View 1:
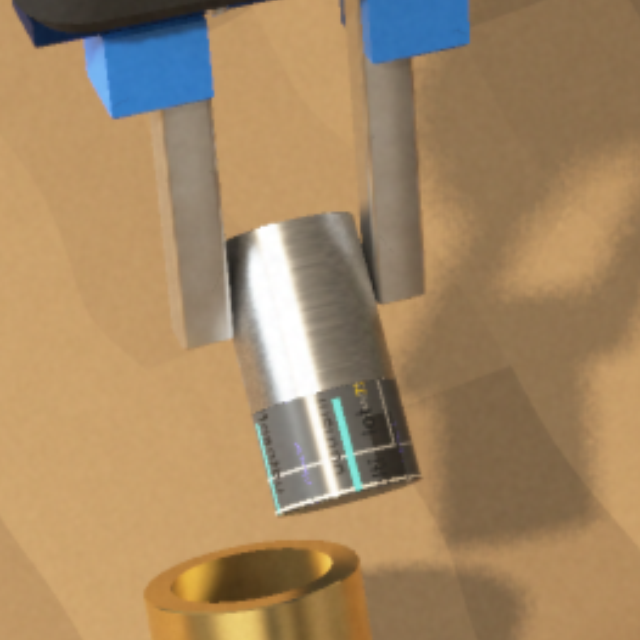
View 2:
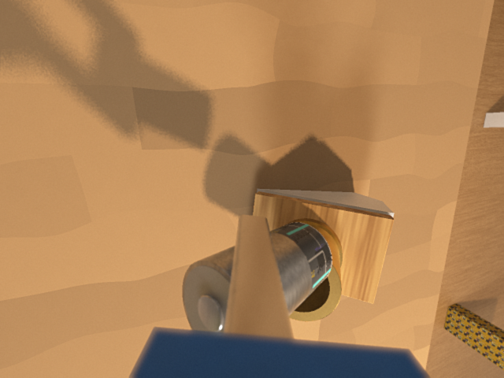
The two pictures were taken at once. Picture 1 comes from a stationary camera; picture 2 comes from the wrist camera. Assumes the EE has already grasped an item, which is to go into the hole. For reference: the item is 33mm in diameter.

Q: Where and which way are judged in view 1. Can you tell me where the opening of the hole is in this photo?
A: [251, 574]

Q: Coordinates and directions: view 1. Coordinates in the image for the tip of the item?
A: [349, 498]

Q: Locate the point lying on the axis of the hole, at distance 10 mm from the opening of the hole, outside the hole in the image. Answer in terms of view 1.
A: [244, 530]

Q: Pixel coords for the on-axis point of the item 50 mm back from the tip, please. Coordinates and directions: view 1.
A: [293, 279]

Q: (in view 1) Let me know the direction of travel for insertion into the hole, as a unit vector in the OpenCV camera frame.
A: [0.16, 0.98, 0.14]

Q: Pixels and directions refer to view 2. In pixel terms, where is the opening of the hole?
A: [298, 284]

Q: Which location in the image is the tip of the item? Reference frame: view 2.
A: [301, 253]

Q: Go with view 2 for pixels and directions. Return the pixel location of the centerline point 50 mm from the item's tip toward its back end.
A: [235, 296]

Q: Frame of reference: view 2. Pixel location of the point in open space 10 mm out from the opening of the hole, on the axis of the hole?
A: [295, 293]

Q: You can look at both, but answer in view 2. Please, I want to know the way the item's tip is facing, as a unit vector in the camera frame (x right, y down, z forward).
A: [0.63, -0.09, 0.77]

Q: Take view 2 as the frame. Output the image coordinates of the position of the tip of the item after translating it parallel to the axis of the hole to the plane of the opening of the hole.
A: [303, 245]

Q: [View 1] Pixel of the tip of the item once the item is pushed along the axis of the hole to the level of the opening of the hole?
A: [357, 548]

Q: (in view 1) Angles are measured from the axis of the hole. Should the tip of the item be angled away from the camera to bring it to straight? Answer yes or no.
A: yes

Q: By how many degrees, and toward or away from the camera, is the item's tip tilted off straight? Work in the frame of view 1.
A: 19 degrees, toward the camera.

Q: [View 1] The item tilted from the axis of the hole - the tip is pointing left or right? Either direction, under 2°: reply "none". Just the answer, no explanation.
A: Right

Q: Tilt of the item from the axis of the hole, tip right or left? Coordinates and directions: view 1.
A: Right

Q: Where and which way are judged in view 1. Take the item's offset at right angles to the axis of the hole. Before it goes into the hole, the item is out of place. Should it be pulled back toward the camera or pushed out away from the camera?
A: Pulled back

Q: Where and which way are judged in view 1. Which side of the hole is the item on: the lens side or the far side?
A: the far side

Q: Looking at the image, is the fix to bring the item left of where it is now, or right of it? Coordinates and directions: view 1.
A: The fix is to bring it left.

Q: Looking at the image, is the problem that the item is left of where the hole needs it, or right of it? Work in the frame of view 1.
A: It's right of it.

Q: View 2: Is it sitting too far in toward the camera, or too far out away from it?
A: Too far in toward the camera
